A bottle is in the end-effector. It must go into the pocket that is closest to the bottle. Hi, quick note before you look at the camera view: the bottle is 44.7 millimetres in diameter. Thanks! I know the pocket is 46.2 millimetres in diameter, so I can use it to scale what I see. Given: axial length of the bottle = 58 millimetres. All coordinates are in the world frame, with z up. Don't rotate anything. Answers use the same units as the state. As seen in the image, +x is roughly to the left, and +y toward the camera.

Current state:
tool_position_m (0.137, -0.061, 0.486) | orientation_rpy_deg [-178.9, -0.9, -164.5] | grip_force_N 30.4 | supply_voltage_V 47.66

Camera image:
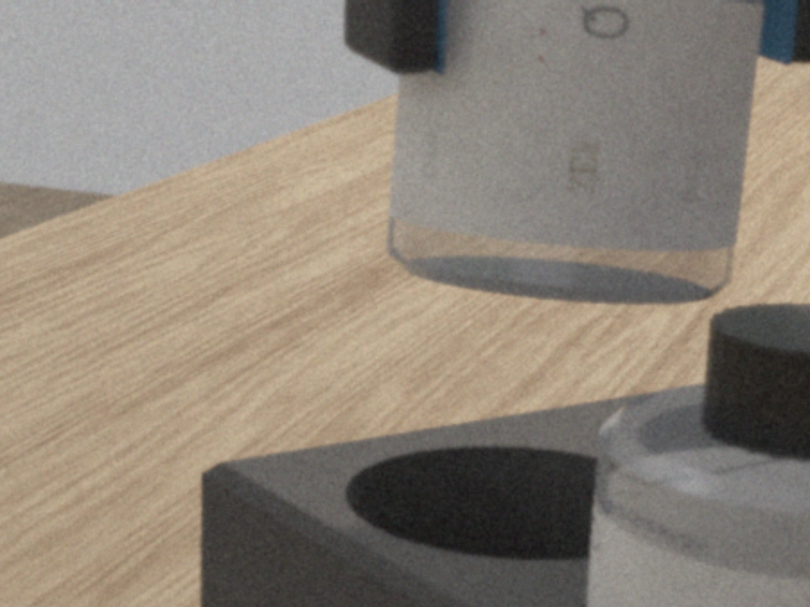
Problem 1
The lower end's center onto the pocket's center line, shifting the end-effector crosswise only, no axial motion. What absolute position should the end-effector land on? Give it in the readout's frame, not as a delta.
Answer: (0.140, -0.063, 0.486)
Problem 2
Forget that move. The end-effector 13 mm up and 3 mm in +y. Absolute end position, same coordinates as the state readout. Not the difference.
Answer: (0.137, -0.058, 0.499)
